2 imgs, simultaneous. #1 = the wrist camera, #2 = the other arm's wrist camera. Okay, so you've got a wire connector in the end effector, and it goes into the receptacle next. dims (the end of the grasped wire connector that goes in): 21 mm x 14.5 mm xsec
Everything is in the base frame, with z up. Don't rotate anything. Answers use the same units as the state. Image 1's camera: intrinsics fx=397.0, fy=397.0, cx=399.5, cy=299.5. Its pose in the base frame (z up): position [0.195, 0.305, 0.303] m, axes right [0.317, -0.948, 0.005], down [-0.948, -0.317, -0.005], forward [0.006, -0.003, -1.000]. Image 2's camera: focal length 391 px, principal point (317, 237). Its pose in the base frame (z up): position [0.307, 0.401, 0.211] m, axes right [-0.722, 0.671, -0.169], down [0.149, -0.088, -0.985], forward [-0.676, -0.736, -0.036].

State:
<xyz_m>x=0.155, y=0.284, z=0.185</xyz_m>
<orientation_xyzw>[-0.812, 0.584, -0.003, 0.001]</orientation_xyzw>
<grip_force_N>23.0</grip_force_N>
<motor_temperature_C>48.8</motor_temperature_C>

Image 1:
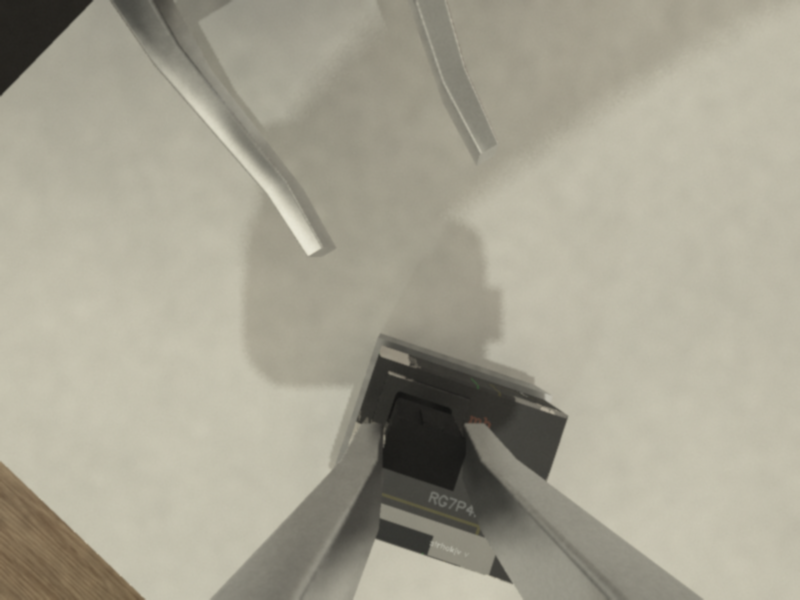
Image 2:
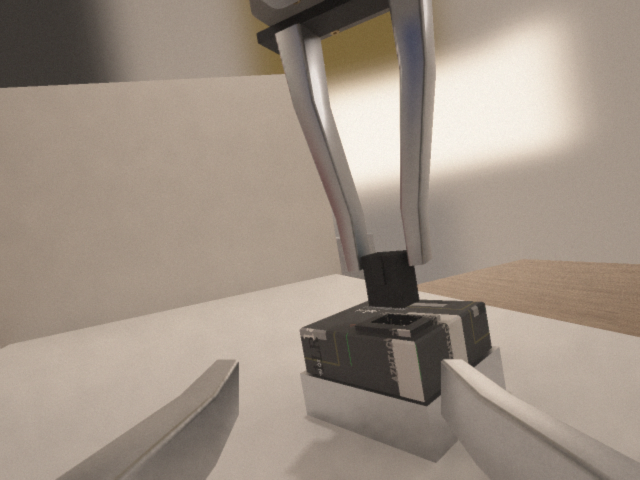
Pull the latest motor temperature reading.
48.8 C
